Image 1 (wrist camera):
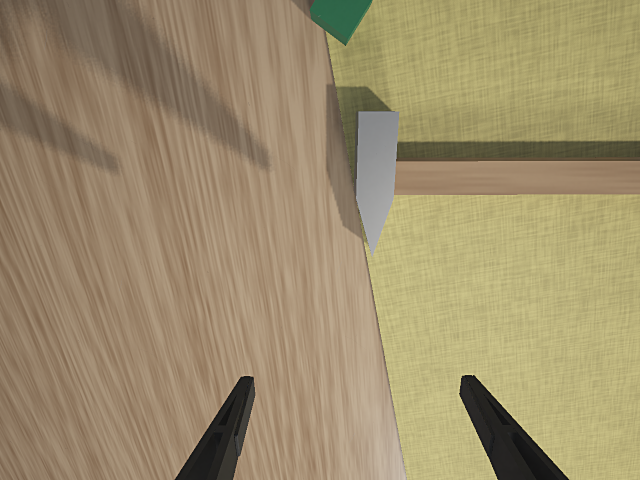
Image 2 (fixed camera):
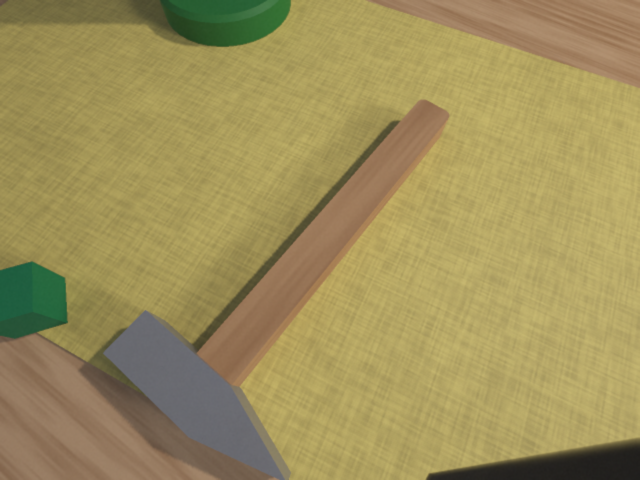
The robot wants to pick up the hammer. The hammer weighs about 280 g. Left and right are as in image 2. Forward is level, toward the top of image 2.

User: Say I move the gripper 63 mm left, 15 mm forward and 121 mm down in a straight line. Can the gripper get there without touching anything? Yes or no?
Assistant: No
